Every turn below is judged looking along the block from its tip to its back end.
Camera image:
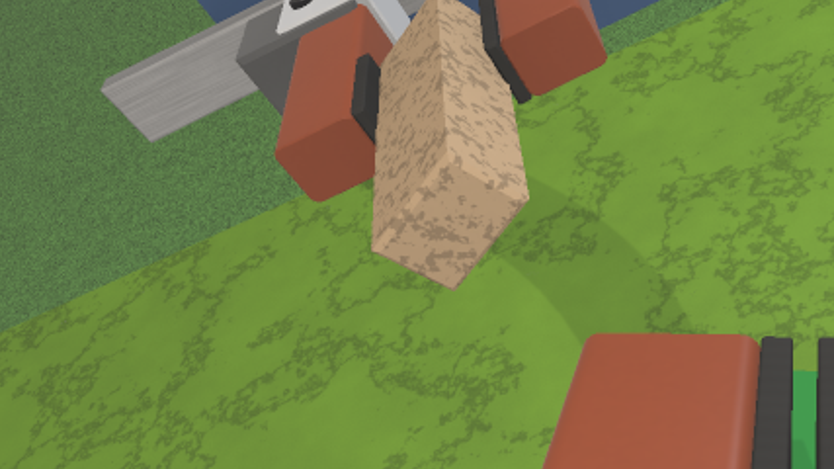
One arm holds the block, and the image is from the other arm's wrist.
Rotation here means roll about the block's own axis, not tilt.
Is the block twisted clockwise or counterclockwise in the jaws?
Counterclockwise

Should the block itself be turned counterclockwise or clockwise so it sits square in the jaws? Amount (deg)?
25.5° clockwise
